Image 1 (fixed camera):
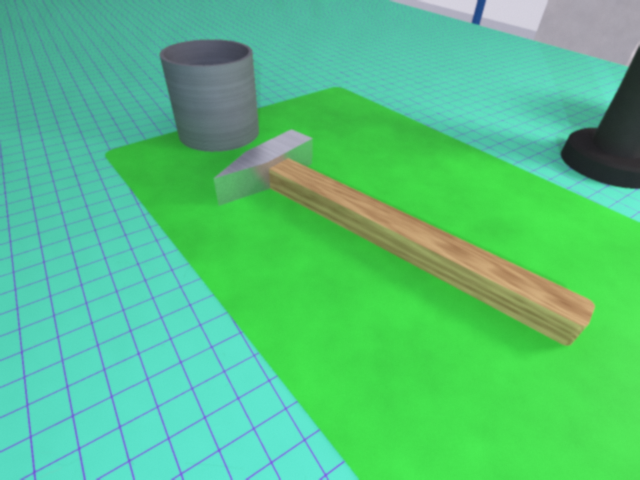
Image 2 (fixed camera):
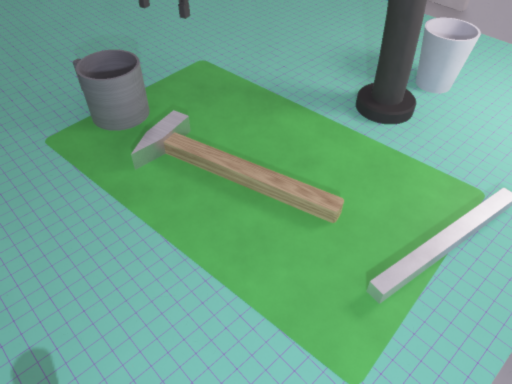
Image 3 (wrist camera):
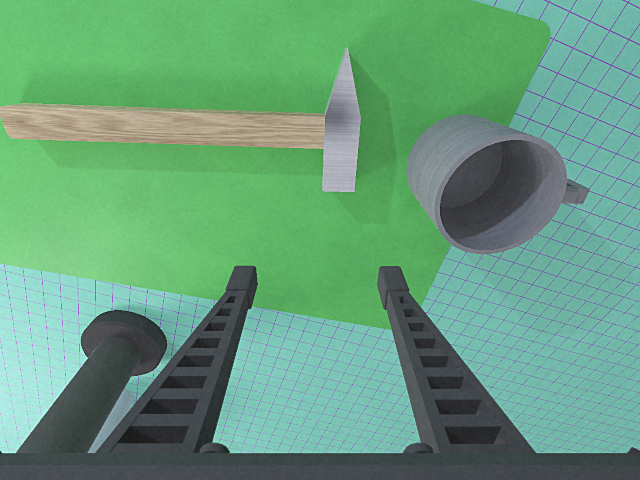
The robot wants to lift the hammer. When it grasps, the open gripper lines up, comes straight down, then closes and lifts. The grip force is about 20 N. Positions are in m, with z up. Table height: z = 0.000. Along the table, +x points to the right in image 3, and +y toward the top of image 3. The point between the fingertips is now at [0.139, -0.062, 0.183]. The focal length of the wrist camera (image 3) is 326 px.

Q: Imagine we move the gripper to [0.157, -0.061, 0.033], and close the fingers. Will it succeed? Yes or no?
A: No
